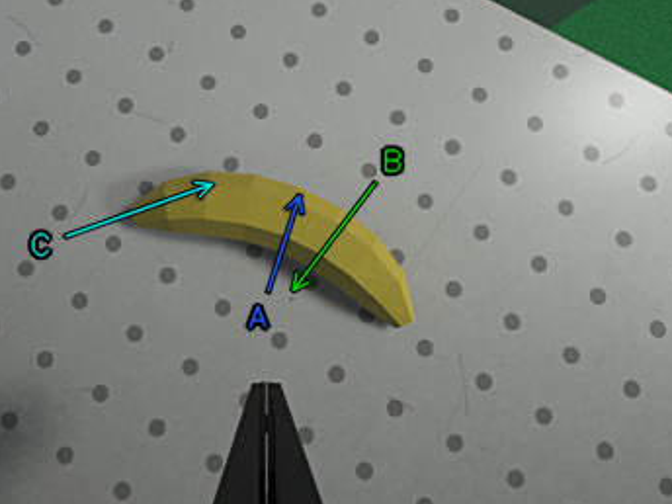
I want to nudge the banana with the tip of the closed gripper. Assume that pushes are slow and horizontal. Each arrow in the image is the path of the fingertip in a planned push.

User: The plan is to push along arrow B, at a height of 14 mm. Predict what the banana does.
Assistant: It slides, and turns clockwise by about 40° (seen from above).
